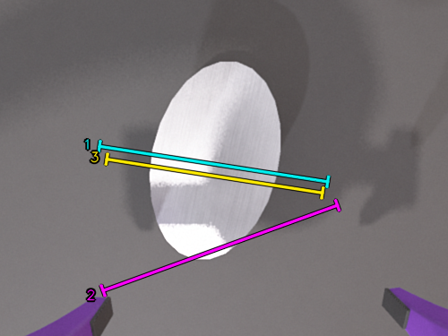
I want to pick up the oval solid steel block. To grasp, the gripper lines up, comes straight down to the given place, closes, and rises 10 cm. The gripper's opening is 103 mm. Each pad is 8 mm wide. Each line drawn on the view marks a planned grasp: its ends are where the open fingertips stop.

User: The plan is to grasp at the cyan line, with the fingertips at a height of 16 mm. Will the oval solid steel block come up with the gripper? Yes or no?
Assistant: Yes
